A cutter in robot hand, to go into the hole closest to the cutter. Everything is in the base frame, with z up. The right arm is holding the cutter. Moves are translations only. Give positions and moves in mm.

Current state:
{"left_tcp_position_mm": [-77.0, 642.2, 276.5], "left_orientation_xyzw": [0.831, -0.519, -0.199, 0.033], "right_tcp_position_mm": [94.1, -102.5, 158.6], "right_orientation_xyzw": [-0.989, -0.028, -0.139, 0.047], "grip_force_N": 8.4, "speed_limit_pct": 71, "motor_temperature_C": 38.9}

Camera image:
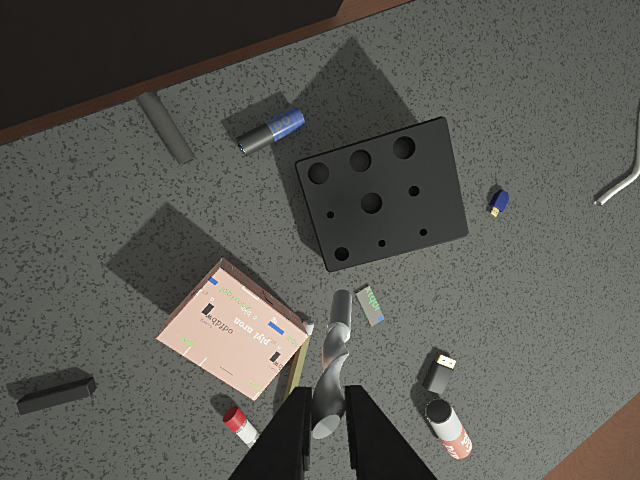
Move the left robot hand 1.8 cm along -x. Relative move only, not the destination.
[-18.0, 0.0, 0.0]
